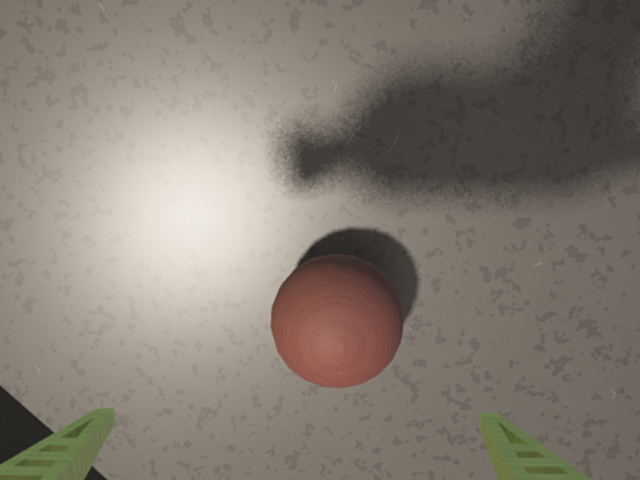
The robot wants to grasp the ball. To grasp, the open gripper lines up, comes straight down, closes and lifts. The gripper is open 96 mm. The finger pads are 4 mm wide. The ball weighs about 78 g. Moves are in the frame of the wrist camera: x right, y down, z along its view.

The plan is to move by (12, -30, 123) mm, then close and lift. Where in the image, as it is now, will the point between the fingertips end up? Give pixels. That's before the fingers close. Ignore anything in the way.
(333, 275)

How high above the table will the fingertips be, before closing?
34 mm

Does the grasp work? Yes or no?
No

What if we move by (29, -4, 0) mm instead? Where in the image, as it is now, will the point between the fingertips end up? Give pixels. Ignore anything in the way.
(407, 403)
